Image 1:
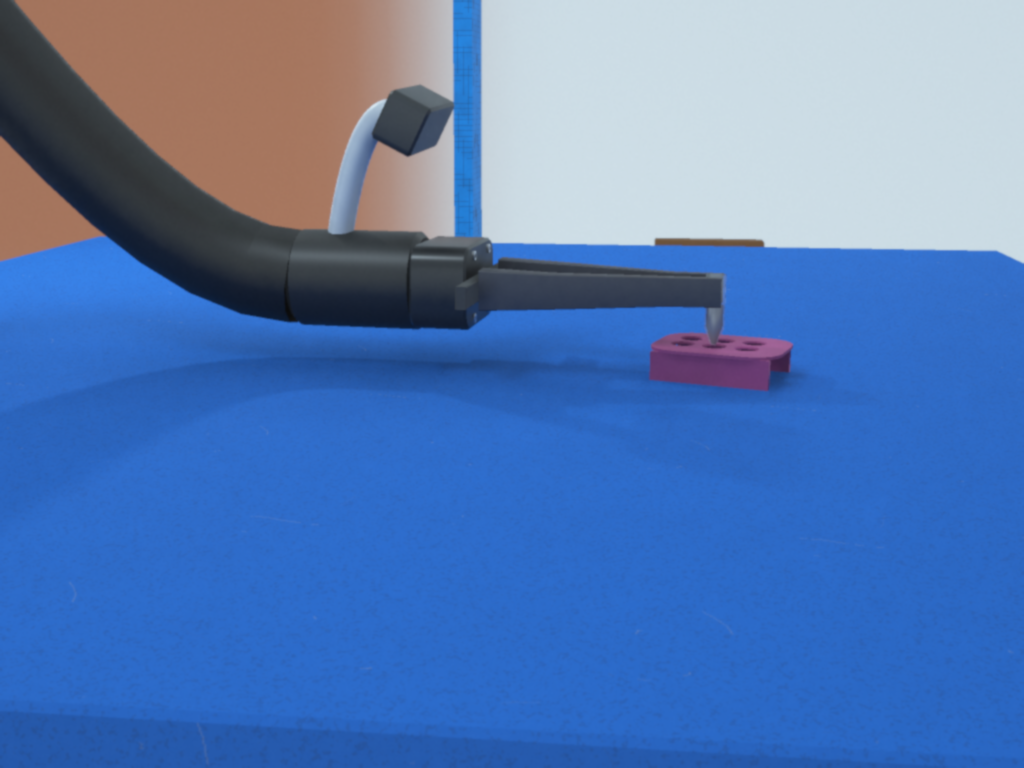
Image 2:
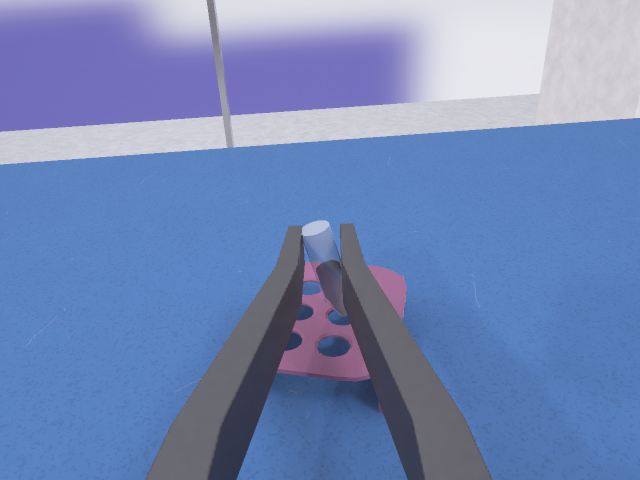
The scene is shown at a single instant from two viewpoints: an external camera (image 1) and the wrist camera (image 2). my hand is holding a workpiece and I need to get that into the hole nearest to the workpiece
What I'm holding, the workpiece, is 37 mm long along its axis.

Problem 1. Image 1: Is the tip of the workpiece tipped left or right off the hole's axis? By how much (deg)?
0°
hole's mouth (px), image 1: (714, 346)
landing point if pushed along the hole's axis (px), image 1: (713, 346)
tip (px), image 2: (344, 314)
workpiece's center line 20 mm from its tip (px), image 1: (715, 306)

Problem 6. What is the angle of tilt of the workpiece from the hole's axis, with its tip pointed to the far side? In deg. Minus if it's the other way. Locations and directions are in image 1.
-14

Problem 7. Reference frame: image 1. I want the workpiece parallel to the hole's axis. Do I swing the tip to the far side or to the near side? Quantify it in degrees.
14° to the far side
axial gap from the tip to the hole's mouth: 0.5 mm
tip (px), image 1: (713, 345)
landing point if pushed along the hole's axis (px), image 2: (344, 315)
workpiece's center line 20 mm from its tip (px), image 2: (328, 269)
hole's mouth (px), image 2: (342, 314)
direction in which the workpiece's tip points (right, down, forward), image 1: [-0.05, 1.00, -0.02]
